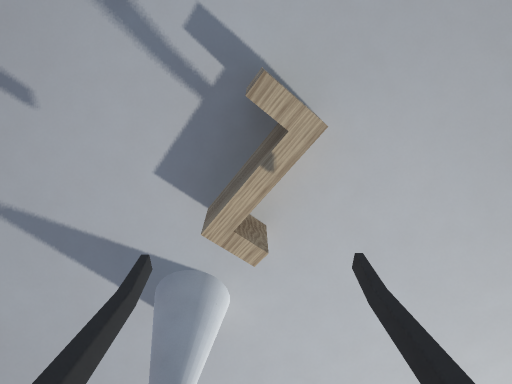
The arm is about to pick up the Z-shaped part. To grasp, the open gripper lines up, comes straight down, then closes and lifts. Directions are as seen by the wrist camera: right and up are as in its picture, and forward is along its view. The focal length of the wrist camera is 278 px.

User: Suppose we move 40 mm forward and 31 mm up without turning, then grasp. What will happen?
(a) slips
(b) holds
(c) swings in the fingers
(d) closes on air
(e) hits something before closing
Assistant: b
